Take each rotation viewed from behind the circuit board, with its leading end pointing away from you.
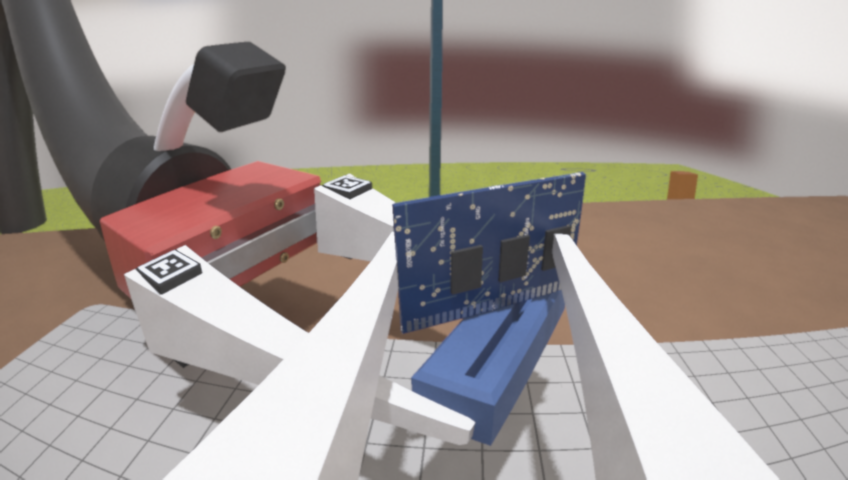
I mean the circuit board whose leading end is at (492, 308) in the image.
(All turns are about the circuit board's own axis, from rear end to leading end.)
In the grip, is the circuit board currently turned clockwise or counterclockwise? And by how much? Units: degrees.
Counterclockwise, 26°
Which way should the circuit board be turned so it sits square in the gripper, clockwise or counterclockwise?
Clockwise
